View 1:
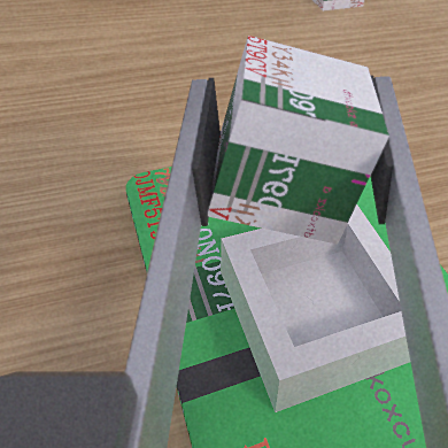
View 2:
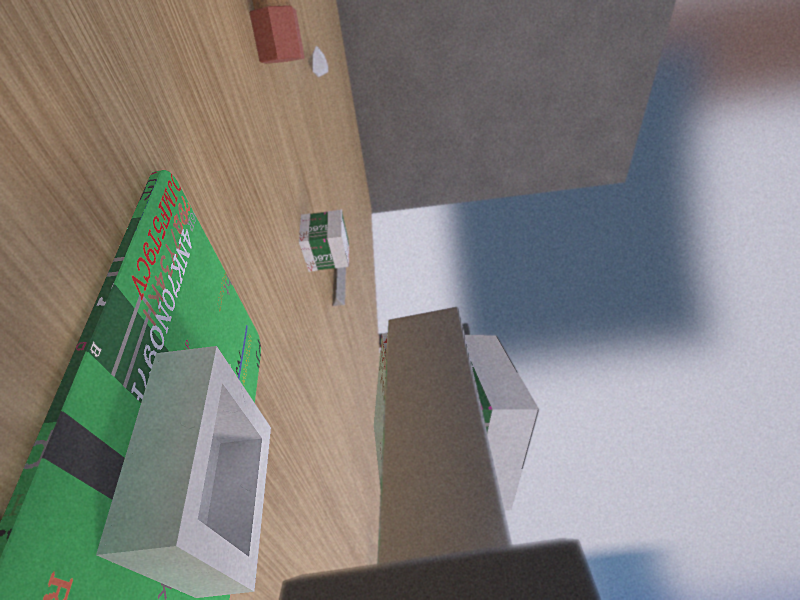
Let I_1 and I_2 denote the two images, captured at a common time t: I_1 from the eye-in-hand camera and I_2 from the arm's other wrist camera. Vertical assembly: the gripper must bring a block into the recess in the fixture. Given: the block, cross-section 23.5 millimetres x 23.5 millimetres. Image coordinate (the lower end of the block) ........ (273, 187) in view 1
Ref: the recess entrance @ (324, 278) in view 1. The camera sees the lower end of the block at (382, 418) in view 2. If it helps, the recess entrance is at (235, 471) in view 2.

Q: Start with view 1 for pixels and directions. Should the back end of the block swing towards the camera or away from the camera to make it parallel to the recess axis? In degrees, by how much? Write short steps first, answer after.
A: If it were straight, the block would be seen about 47° from end-on
It's seen about 53° from end-on
Its back end leans 53 - 47 = 6° away from the camera, so its leading end points towards the camera
Answer: 6° towards

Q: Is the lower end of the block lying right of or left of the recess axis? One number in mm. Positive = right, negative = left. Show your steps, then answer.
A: Leading end at (273, 187), recess at (324, 278)
Gap along the axis ≈ 33.2 mm
Pushed straight in, it lands at (263, 295)
Its miss has a component of 58.1 px left
Scale that way ≈ 4.37 px/mm
Offset = 58.1 / 4.37 = 13.3 mm
Answer: -13.3

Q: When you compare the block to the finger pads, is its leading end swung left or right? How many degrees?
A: 18° left

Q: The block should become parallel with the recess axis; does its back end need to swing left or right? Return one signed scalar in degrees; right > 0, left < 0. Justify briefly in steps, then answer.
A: Leading end at (273, 187)
20 mm back along its center line: (305, 99)
If it were straight, that would be at (281, 101)
The difference has a component of 22.9 px right
At about 5.85 px/mm, that's 22.9 / 5.85 = 3.9 mm
Its back end leans asin(3.9 / 20) = 11° that way, so its leading end points left
Answer: -11

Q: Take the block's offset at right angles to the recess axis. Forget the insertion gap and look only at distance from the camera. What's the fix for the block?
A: Move it away from the camera.

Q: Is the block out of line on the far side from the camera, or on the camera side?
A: On the camera side, 7.3 mm.

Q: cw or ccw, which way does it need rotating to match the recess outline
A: ccw
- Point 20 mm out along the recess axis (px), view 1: (335, 219)
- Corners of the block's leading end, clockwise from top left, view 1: (218, 138), (326, 164), (337, 244), (206, 216)
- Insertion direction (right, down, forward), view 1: [-0.07, 0.81, 0.59]
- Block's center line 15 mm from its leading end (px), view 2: (459, 418)
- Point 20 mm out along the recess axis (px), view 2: (329, 460)
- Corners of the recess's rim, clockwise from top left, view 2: (222, 383), (262, 438), (249, 556), (197, 519)
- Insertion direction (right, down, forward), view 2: [-0.99, 0.12, 0.02]
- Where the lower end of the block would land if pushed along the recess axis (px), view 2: (208, 439)

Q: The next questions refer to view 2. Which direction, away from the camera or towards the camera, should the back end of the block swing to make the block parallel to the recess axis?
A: Towards

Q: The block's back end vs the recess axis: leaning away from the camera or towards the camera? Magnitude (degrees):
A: 12° away
